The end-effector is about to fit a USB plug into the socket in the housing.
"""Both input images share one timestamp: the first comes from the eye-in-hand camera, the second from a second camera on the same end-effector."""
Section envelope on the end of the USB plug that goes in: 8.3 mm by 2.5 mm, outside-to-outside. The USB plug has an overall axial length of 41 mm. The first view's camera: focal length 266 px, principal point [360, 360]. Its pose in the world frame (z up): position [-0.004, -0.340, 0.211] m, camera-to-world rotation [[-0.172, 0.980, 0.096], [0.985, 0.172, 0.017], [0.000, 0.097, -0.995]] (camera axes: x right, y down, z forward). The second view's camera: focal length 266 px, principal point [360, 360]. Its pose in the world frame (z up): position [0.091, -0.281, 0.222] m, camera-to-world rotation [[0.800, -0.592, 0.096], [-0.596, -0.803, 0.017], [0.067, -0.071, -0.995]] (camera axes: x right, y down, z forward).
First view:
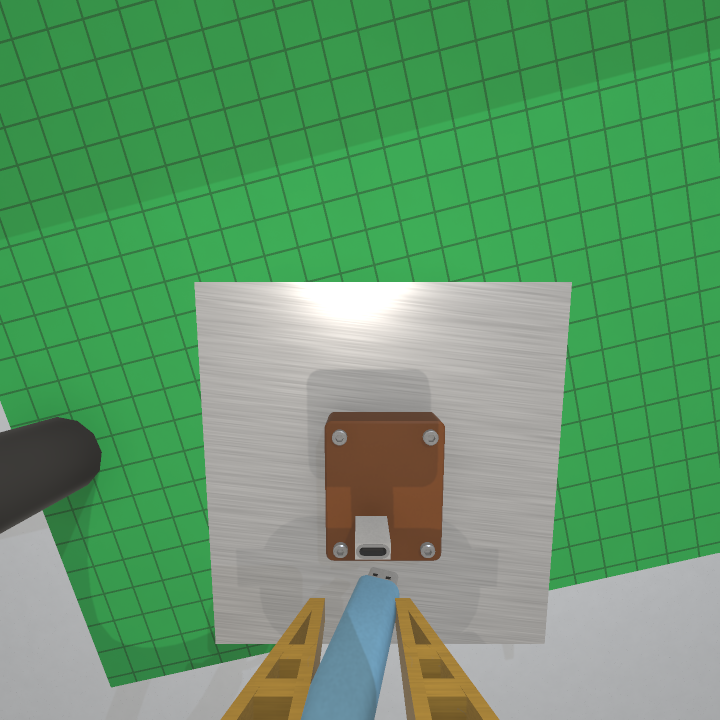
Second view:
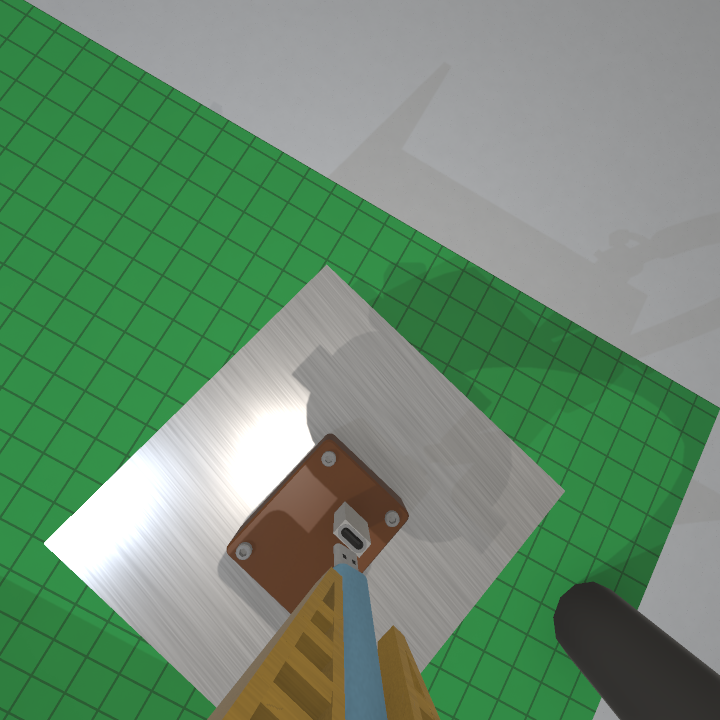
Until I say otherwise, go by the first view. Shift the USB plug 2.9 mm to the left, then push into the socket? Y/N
No. Swing the USB plug's back end 16° to the right and 14° away from the viewer, pivoting on its tip. Then make that move, and slide it straight in.
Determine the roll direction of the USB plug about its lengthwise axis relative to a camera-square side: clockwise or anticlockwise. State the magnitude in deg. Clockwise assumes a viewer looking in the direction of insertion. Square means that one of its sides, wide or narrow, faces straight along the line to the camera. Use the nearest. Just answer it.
Anticlockwise, 18°
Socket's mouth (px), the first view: [372, 551]
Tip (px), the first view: [384, 573]
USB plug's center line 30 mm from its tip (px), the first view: [349, 678]
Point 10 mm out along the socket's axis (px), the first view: [374, 580]
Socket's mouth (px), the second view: [352, 538]
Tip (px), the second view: [345, 550]
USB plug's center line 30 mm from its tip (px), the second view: [357, 710]
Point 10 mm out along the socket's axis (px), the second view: [353, 559]
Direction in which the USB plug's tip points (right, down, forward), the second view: [-0.13, -0.29, 0.95]
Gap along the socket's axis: 8.4 mm
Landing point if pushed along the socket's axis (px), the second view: [344, 533]
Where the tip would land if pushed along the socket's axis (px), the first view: [381, 550]
